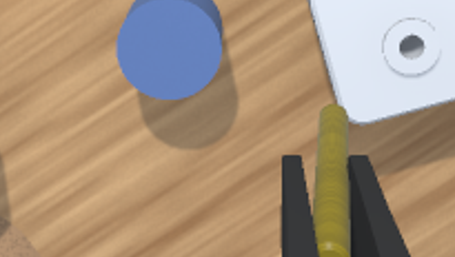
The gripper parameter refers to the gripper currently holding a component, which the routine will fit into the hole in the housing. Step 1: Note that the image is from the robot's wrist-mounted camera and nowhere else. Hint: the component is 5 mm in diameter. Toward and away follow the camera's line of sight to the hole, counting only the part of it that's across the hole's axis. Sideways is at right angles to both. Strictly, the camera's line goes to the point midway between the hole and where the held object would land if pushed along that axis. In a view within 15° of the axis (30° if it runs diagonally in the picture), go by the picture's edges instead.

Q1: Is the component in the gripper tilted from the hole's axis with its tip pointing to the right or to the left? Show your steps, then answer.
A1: Tip at [333, 116]
30 mm back along its center line: [331, 189]
If it were straight, that would be at [356, 189]
The difference has a component of 22.1 px to the left
At about 6.98 px/mm, that's 22.1 / 6.98 = 3.2 mm
Its rear end leans asin(3.2 / 30) = 6° that way, so its tip points to the right
Final answer: Right
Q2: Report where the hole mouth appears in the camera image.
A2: [411, 47]
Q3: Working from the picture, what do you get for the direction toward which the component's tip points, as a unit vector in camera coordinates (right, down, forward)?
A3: [0.12, -0.16, 0.98]
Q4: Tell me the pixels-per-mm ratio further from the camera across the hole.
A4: 4.6
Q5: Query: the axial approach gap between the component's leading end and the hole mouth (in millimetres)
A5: 32.9
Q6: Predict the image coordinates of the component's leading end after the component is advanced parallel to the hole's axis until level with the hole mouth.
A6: [316, 62]
